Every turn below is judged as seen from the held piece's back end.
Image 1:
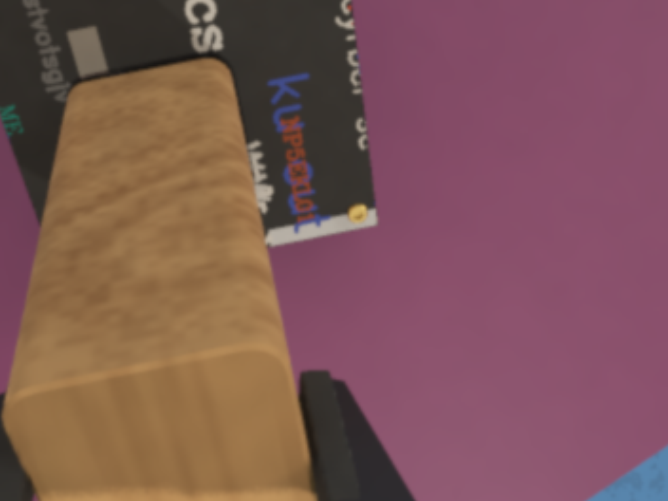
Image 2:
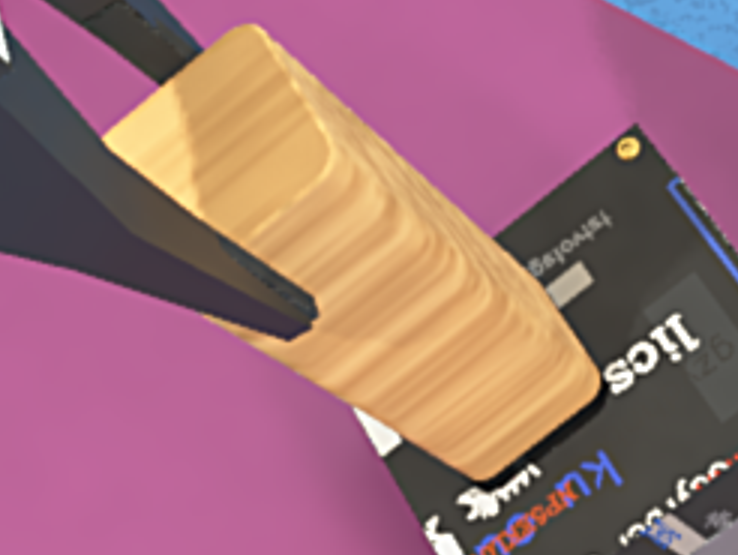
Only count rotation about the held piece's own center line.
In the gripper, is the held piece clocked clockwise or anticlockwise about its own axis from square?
Anticlockwise
